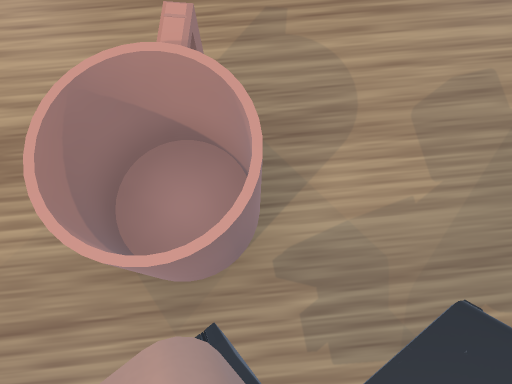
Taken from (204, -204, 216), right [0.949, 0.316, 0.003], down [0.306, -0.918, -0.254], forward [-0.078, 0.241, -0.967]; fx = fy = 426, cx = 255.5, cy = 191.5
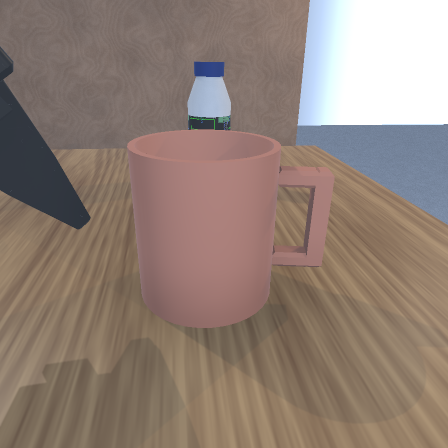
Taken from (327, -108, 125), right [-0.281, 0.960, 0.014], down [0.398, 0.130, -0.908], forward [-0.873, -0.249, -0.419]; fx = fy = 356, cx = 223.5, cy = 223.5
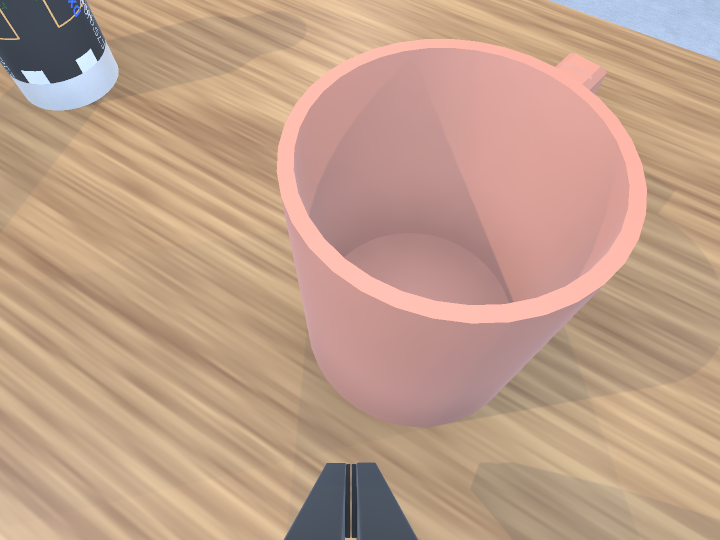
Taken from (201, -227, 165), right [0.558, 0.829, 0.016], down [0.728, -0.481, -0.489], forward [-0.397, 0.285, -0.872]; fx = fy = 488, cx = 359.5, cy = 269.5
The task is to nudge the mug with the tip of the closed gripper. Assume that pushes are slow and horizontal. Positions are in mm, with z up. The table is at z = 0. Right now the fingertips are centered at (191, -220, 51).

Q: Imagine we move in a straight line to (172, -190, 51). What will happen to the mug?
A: It slides along with almost no turn.
